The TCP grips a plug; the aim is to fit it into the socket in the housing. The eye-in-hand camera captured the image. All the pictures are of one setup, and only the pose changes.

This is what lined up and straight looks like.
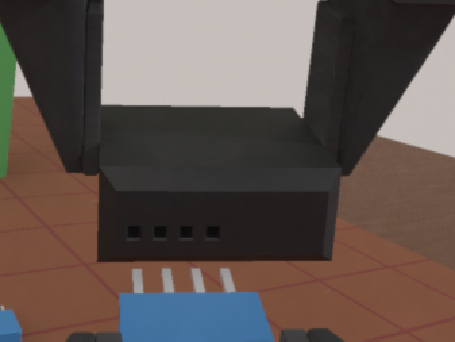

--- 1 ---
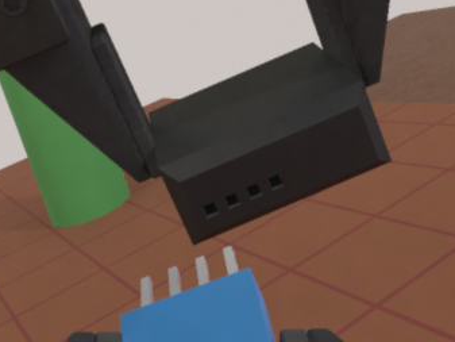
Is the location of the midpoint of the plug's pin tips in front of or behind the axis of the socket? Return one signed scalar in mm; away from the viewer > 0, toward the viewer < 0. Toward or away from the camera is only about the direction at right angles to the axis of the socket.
-3.7
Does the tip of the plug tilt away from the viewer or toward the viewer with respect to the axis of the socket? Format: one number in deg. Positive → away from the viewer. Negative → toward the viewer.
-3
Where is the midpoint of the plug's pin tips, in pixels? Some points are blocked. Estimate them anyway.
[187, 265]
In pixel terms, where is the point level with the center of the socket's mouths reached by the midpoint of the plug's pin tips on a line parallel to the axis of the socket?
[172, 194]
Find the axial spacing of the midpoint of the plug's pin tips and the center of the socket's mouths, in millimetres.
18.0 mm

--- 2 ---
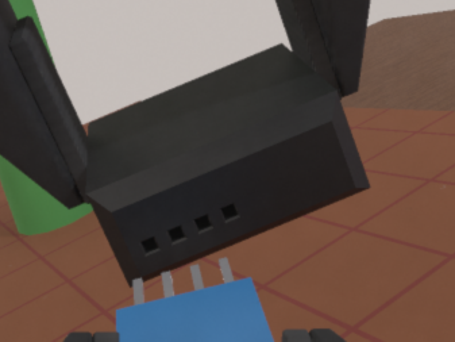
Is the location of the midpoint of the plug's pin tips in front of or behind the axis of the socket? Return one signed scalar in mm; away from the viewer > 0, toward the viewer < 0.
4.2
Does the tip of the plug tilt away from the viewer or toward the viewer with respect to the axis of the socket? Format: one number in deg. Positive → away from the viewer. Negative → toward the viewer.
0
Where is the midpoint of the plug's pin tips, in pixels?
[180, 272]
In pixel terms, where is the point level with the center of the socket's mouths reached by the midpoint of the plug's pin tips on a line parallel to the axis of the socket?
[179, 264]
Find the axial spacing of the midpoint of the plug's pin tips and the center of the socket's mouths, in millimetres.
1.7 mm

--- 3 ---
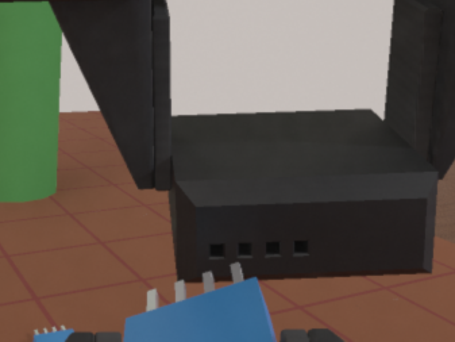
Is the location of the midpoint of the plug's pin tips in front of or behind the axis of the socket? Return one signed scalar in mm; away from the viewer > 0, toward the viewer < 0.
0.5
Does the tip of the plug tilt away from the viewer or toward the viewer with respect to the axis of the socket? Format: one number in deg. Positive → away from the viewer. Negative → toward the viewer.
4
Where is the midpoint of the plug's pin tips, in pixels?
[194, 280]
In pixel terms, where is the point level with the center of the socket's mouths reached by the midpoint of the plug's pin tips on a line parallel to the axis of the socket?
[192, 269]
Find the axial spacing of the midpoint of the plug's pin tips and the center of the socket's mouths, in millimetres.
2.4 mm

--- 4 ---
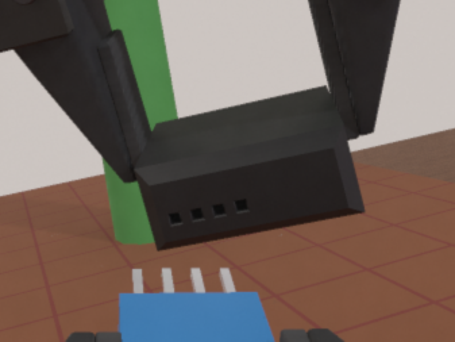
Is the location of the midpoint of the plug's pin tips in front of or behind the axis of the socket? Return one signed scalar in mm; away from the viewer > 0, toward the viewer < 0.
-2.2
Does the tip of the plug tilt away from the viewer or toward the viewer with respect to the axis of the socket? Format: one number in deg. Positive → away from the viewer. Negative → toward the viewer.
-2
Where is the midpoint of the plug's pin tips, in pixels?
[180, 272]
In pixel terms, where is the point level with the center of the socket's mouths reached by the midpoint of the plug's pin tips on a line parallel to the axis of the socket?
[196, 196]
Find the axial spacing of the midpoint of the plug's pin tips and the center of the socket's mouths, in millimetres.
22.0 mm

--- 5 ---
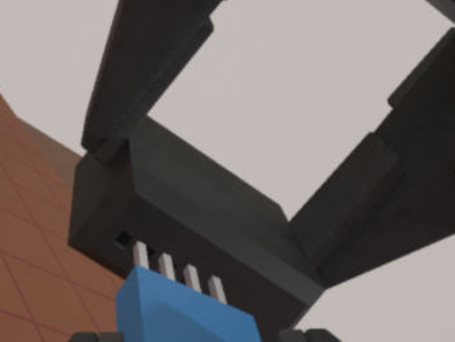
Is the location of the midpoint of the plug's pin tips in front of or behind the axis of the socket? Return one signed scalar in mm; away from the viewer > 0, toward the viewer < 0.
-2.8
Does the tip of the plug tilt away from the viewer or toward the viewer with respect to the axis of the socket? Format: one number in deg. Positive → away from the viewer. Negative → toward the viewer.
-5
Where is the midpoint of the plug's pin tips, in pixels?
[177, 263]
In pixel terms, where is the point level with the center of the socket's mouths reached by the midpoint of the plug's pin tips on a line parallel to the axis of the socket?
[172, 238]
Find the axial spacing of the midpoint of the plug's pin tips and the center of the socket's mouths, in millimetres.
5.6 mm

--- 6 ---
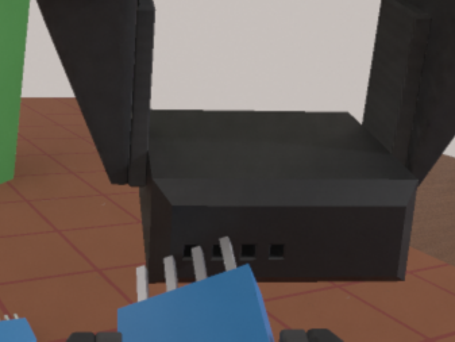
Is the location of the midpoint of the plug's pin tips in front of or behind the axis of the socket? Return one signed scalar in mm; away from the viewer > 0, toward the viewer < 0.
-1.8
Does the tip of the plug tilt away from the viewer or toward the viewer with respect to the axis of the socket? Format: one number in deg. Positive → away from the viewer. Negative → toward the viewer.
-8
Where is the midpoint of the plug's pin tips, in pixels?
[183, 255]
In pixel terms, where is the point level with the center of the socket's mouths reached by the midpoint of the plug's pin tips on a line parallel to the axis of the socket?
[182, 252]
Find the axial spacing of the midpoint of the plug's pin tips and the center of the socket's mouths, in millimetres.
0.6 mm

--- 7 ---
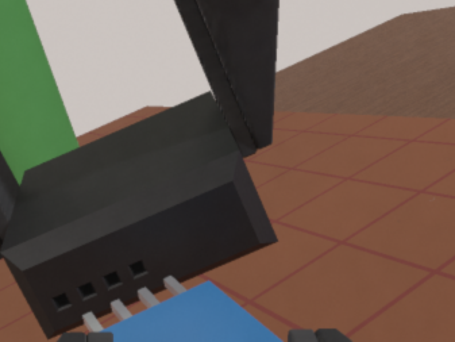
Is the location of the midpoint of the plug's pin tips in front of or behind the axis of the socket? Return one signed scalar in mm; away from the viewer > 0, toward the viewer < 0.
-1.6
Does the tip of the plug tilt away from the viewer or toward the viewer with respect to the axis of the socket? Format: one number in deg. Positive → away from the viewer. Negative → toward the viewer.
9
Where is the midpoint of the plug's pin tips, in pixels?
[129, 298]
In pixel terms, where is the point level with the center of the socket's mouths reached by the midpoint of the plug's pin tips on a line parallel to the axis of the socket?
[127, 273]
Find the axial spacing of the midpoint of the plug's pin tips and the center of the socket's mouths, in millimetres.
5.1 mm
